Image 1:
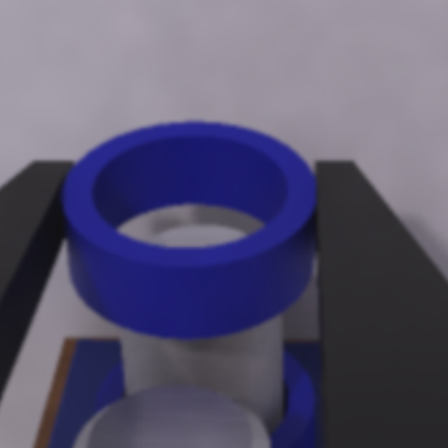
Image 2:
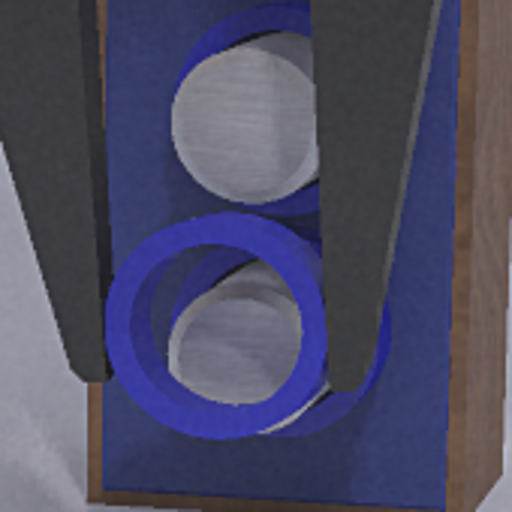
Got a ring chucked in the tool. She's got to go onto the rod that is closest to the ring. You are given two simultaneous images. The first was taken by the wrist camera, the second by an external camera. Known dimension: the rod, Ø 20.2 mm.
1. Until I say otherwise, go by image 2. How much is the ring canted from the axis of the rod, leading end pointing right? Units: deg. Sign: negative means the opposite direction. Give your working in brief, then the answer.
Leading end at (234, 321)
10 mm back along its center line: (216, 329)
If it were straight, that would be at (218, 333)
The difference has a component of 1.9 px left
At about 7.89 px/mm, that's 1.9 / 7.89 = 0.2 mm
Its back end leans asin(0.2 / 10) = 1° that way, so its leading end points right
Answer: 1

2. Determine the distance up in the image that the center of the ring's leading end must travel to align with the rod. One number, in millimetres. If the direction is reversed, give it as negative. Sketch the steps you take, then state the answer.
Leading end at (234, 321), rod at (242, 361)
Gap along the axis ≈ 4.8 mm
Pushed straight on, it lands at (242, 315)
Its miss has a component of 46.2 px up in the image
Scale that way ≈ 7.5 px/mm
Offset = 46.2 / 7.5 = 6.2 mm
Answer: -6.2

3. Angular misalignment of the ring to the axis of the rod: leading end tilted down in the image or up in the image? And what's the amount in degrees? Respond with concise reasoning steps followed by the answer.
Leading end at (234, 321)
10 mm back along its center line: (216, 329)
If it were straight, that would be at (218, 333)
The difference has a component of 3.9 px up in the image
At about 7.74 px/mm, that's 3.9 / 7.74 = 0.5 mm
Its back end leans asin(0.5 / 10) = 3° that way, so its leading end points down in the image
Answer: 3 deg down

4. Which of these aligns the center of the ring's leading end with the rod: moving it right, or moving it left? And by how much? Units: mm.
0.4 mm left
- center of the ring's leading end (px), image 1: (192, 259)
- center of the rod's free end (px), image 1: (198, 262)
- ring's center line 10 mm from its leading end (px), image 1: (190, 189)
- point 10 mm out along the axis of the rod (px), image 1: (194, 193)
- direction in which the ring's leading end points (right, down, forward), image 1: [-0.02, 0.84, 0.54]
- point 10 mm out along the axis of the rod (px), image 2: (226, 374)
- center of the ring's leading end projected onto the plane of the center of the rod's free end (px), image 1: (194, 293)
